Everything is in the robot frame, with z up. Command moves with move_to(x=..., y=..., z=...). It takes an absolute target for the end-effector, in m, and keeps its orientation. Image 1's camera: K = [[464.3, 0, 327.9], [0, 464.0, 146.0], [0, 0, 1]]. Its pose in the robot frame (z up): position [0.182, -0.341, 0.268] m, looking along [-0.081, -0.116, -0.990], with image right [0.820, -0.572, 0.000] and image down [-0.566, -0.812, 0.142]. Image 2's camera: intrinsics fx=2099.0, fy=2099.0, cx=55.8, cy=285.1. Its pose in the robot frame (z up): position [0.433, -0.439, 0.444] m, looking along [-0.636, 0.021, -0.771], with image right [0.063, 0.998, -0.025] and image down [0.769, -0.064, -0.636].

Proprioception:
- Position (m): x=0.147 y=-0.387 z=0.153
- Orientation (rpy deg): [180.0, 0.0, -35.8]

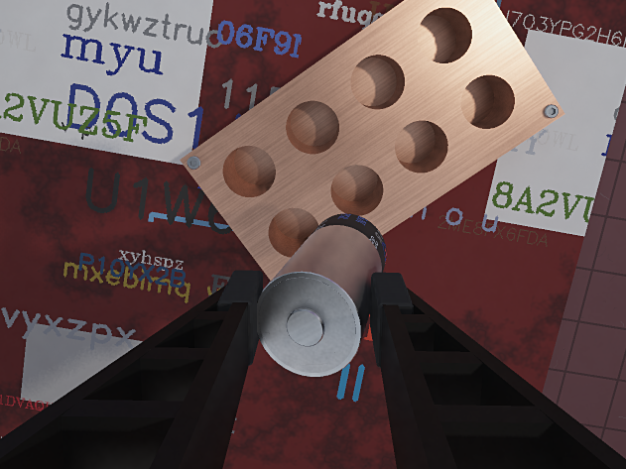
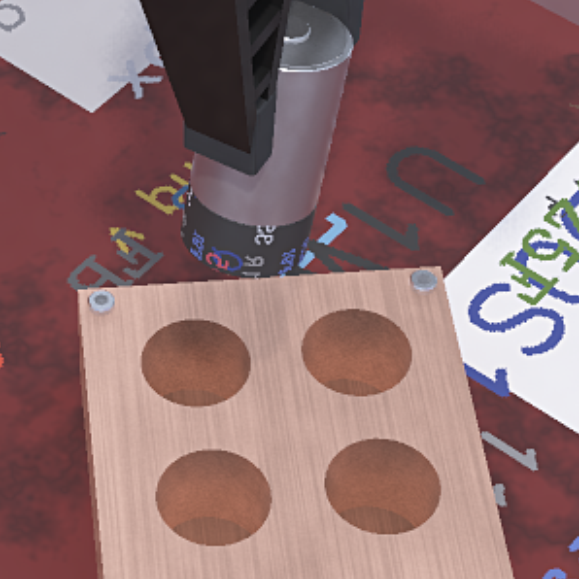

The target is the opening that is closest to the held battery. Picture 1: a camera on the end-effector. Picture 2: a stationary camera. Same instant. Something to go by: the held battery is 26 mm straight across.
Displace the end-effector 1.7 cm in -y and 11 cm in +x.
move_to(x=0.257, y=-0.404, z=0.153)

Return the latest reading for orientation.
[180.0, 0.0, -35.8]
